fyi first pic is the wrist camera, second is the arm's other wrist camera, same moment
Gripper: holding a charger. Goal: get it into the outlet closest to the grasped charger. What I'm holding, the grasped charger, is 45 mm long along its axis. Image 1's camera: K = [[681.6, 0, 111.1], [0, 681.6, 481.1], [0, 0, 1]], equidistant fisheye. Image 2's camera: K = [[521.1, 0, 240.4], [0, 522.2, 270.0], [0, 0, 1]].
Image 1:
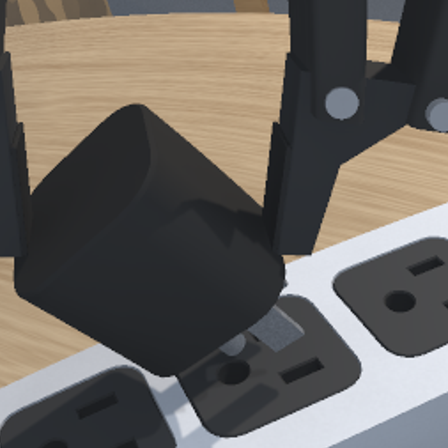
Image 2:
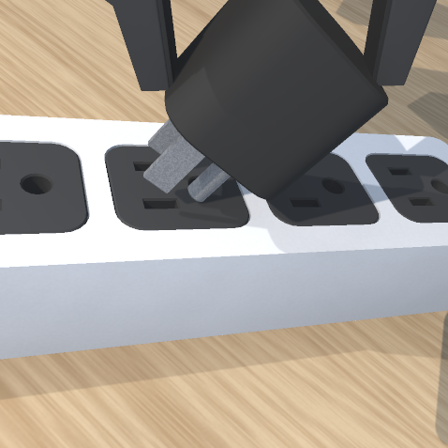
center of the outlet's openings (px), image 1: (261, 359)
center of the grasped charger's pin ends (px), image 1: (261, 330)
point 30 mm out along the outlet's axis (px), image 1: (233, 229)
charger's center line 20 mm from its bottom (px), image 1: (190, 275)
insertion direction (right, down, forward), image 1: [0.30, 0.55, 0.78]
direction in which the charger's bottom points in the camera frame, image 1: [0.73, 0.32, 0.61]
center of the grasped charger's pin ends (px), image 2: (174, 180)
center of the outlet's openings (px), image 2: (177, 184)
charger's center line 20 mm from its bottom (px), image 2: (236, 120)
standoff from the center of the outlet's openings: 4.0 mm
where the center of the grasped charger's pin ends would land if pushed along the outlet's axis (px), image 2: (171, 193)
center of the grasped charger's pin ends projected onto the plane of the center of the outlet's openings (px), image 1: (264, 345)
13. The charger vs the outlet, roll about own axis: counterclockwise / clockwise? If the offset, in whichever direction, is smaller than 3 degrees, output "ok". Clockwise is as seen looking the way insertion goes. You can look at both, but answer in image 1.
clockwise
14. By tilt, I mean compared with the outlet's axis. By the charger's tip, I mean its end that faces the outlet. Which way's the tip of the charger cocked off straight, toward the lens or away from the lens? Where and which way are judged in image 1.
Away
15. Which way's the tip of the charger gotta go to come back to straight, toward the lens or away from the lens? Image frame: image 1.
Toward
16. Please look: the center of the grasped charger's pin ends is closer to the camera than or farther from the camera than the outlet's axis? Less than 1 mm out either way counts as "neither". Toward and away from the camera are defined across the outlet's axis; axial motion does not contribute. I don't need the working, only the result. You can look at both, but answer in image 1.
farther
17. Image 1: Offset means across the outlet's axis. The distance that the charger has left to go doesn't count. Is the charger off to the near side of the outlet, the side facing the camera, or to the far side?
far
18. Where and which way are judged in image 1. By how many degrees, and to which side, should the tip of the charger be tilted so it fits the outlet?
29.4° to the left
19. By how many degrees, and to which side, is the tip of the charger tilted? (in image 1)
29.4° to the right
